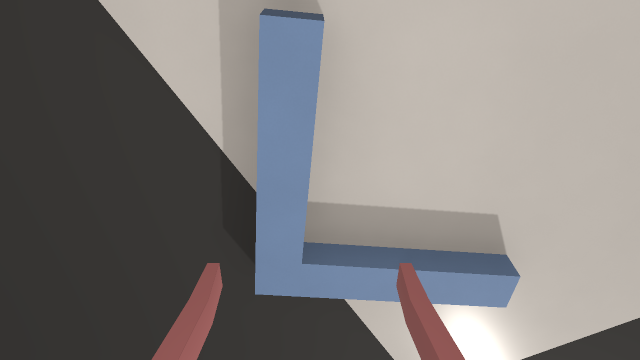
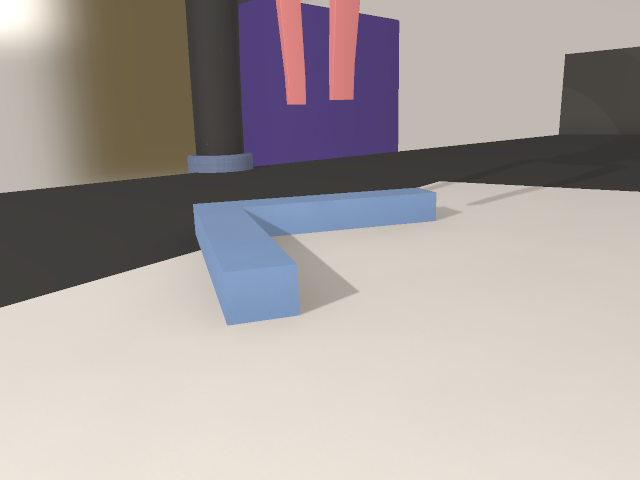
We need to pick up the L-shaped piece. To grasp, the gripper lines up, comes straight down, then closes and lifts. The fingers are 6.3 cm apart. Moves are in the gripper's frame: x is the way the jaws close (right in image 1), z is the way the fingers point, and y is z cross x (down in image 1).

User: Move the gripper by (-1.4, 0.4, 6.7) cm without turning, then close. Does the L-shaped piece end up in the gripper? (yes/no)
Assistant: yes

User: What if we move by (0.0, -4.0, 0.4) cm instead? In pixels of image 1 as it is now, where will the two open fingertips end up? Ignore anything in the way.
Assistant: (209, 170) and (410, 171)

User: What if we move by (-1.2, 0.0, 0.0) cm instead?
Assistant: (187, 274) and (364, 274)

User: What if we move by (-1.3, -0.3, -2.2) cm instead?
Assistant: (163, 319) and (371, 318)

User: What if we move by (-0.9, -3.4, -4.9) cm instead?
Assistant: (108, 320) and (416, 319)

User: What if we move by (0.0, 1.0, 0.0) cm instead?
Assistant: (224, 295) and (394, 295)

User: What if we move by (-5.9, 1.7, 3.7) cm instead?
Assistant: (110, 244) and (249, 244)

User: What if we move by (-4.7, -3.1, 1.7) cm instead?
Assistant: (85, 173) and (266, 174)

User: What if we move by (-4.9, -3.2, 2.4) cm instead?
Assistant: (90, 162) and (263, 163)
